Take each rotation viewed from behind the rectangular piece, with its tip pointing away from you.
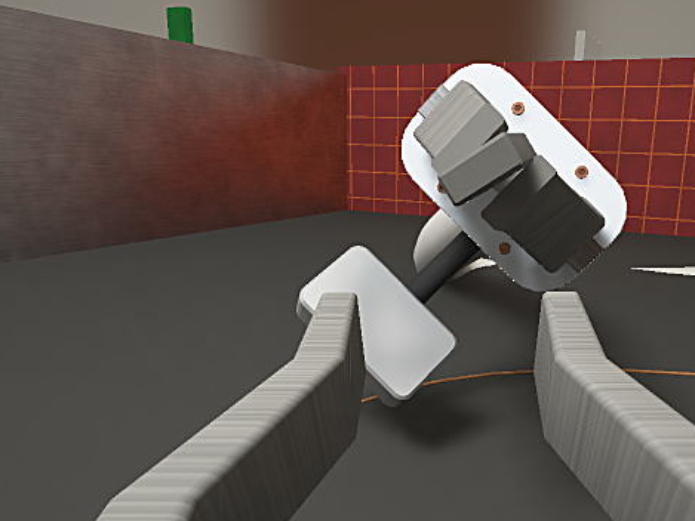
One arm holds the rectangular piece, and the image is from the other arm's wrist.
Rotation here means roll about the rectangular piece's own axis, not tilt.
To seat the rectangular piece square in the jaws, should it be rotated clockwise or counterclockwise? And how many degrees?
14° clockwise
